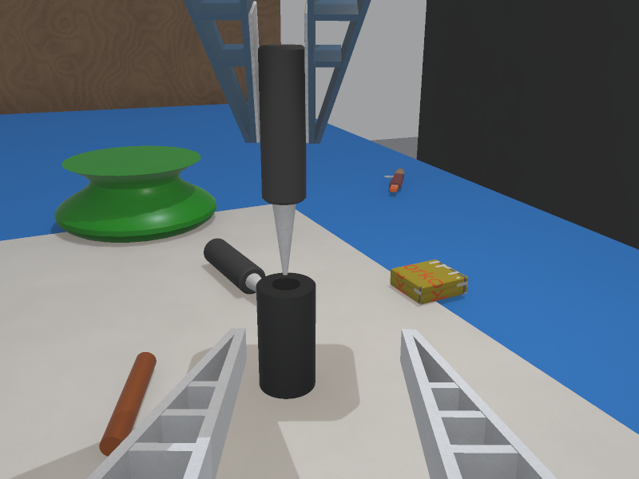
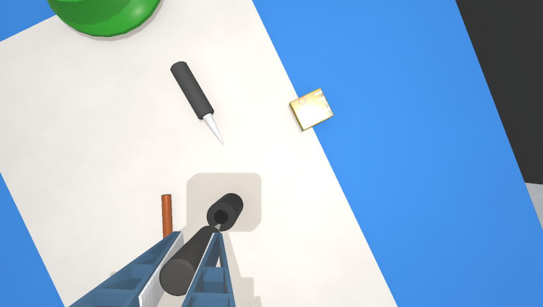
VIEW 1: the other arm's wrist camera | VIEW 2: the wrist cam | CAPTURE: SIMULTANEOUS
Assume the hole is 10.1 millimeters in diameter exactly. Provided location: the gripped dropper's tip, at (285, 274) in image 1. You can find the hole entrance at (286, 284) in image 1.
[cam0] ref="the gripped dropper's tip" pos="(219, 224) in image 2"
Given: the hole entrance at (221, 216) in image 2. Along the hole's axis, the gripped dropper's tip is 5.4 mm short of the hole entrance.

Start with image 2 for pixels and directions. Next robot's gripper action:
Shift the gripped dropper 4 mm up in the image. Then slide it straight in.
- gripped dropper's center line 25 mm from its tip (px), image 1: (284, 201)
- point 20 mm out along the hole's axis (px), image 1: (285, 228)
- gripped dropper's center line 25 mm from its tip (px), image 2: (209, 237)
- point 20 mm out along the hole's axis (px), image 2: (214, 225)
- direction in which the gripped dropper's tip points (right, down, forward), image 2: [0.01, 0.00, 1.00]
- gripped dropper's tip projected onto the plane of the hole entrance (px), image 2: (221, 222)
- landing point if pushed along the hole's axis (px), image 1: (285, 289)
